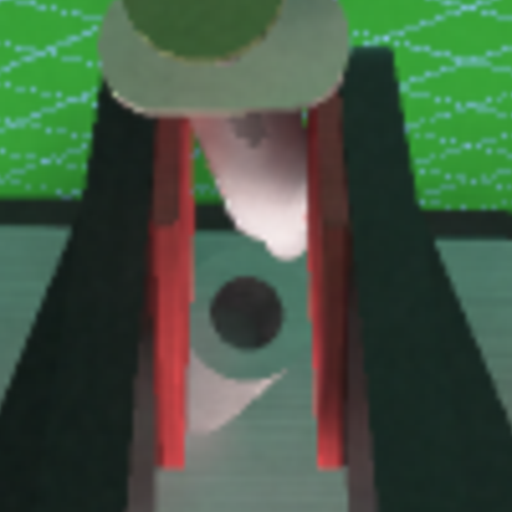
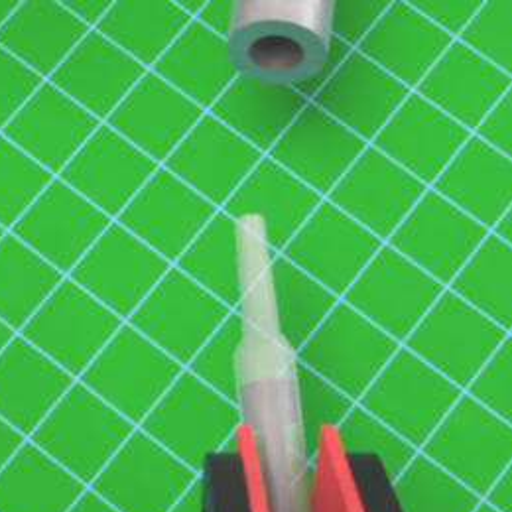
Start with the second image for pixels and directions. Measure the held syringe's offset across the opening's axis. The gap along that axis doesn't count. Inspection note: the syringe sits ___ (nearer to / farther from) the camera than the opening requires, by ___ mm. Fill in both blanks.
Farther from, 3.5 mm
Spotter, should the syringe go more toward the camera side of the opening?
Yes
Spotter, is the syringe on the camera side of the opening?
No
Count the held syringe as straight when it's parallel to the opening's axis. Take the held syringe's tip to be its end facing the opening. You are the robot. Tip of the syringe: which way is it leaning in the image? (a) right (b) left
b
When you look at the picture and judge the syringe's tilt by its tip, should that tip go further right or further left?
The tip should go further right.
